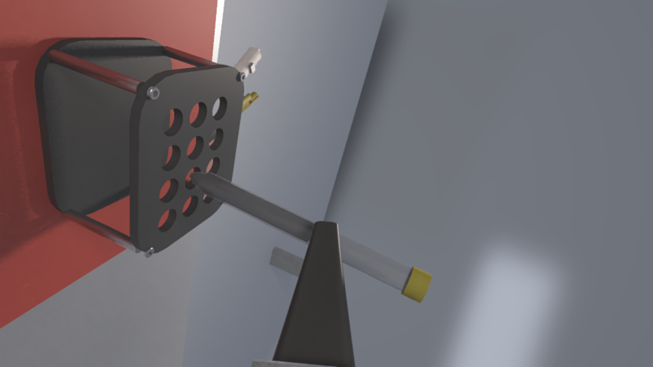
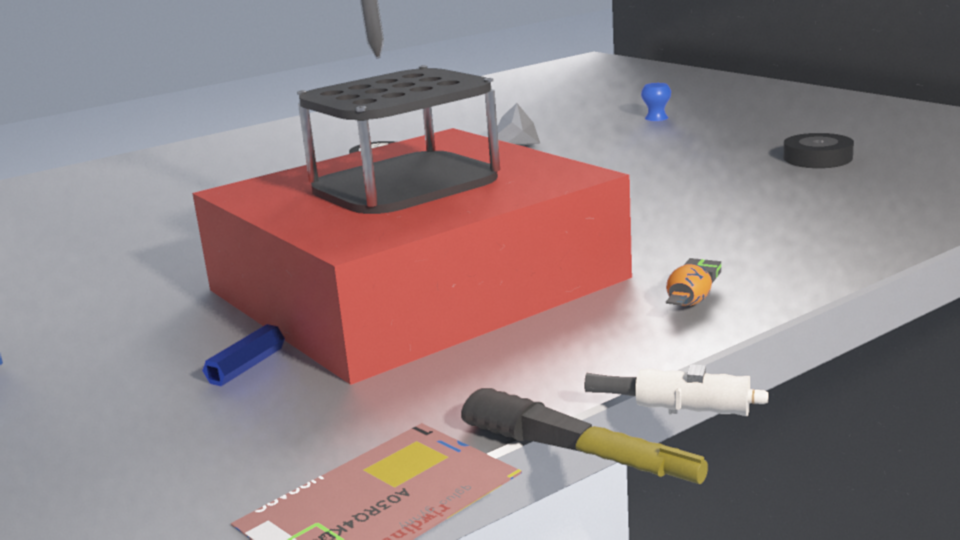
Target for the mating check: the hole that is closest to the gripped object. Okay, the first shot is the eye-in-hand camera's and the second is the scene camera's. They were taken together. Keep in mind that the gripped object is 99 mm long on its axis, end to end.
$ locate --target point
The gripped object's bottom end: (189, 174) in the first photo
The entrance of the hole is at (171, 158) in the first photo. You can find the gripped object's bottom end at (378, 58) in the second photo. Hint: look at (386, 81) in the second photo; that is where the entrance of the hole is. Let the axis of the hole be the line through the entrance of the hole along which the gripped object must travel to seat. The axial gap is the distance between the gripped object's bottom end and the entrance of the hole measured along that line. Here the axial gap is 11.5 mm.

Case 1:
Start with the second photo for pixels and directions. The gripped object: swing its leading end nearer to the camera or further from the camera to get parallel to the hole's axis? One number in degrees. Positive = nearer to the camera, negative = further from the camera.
0
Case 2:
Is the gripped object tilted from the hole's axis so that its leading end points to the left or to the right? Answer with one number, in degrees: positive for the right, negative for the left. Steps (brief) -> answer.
Leading end at (378, 58)
20 mm back along its center line: (371, 17)
If it were straight, that would be at (373, 16)
The difference has a component of 2.1 px to the left
At about 2.06 px/mm, that's 2.1 / 2.06 = 1.0 mm
Its tail end leans asin(1.0 / 20) = 3° that way, so its leading end points to the right
=> 3
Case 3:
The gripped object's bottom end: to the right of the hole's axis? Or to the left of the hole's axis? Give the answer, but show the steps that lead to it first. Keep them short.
Leading end at (378, 58), hole at (386, 81)
Gap along the axis ≈ 11.5 mm
Pushed straight in, it lands at (380, 81)
Its miss has a component of 6.1 px to the left
Scale that way ≈ 2.02 px/mm
Offset = 6.1 / 2.02 = 3.0 mm
=> left
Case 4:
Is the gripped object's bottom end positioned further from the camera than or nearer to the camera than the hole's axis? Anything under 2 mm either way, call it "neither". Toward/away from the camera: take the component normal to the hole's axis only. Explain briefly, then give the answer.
The second photo: leading end at (378, 58), hole at (386, 81)
The first photo: leading end at (189, 174), hole at (171, 158)
Let g be the gap along the axis, d the offset away from the second photo's camera, and s the offset to the right in the second photo
s ≈ -3.0 mm
In the second photo it looks 11.6 mm out along the axis: 0.98 g + 0.19 d = 11.6
In the first photo it looks 8.8 mm out along the axis: 0.82 g - 0.57 d - 0.02 s = 8.8
Solving: g = 11.6 mm, d = 1.3 mm
=> neither
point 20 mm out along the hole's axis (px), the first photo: (212, 175)
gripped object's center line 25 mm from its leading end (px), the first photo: (243, 200)
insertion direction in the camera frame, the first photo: [-0.91, -0.36, 0.20]
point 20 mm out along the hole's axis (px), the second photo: (382, 40)
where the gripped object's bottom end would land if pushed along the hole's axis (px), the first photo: (166, 164)
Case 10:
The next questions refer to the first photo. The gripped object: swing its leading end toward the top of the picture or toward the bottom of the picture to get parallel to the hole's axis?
down
